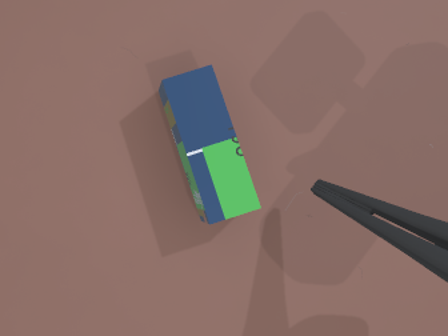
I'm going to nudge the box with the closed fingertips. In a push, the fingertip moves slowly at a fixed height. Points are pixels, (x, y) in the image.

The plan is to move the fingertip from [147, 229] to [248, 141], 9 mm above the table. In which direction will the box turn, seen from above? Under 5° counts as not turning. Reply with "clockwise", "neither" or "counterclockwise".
counterclockwise
